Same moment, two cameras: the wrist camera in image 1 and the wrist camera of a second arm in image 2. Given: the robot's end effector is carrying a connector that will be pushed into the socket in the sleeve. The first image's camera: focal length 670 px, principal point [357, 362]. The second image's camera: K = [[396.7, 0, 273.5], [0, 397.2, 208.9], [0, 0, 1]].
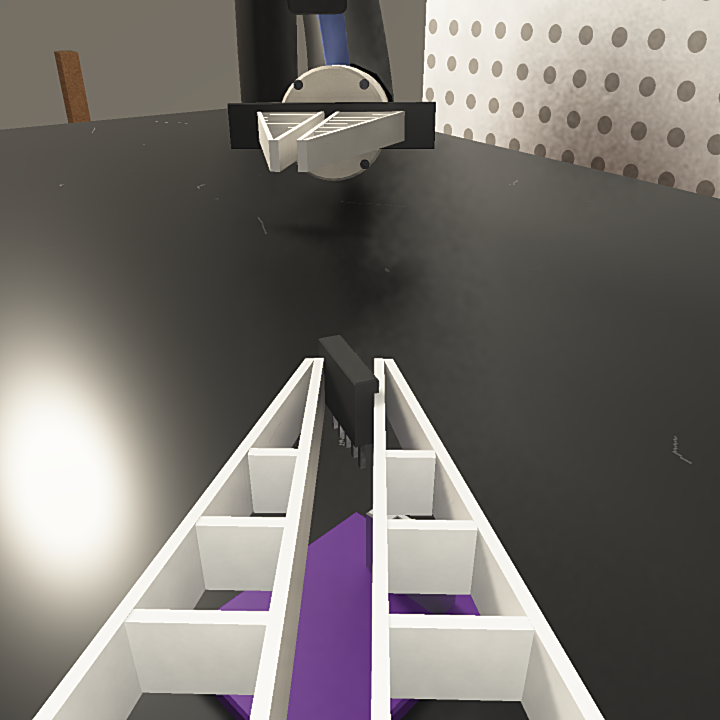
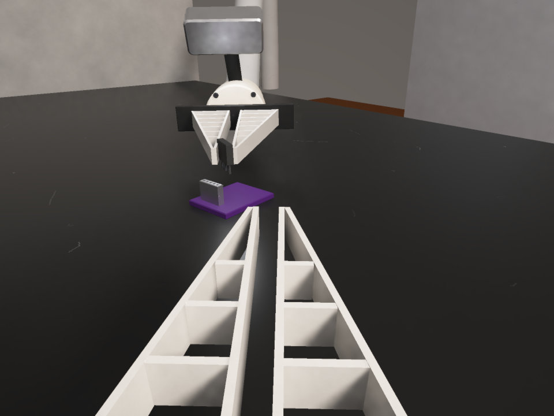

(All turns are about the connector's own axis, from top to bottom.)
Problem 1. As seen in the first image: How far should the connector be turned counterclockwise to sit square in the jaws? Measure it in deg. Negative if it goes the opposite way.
-24

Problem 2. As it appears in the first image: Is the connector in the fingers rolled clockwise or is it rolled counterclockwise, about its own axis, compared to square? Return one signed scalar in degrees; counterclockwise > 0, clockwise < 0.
+24
